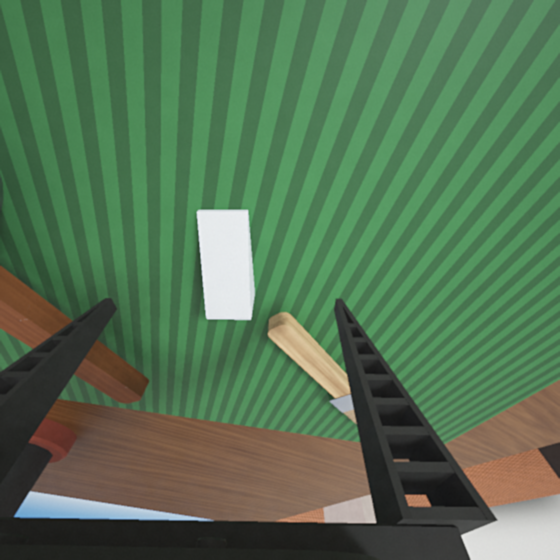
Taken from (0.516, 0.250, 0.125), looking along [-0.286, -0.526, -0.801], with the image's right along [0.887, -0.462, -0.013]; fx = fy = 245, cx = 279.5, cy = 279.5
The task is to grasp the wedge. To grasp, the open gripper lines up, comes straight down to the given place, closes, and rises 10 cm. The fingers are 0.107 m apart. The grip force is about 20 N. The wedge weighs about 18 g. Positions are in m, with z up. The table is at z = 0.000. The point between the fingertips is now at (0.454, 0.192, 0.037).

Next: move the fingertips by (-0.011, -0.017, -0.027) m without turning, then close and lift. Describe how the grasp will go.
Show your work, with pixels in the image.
Open fingertips: (148, 298) and (319, 298)
Their height above the table: 0.010 m
Way in: clear.
The fingers overlap it by 0.014 m from their tips.
Width at the pads: 0.025 m
Once gripped, the pads press on it head-on.
Weight: about 18 g
Center of mass: (229, 274), 0.017 m horizontally from the middle of where it's gripped
The pads can hold that.
Answer: It's held firmly, and lifts cleanly.
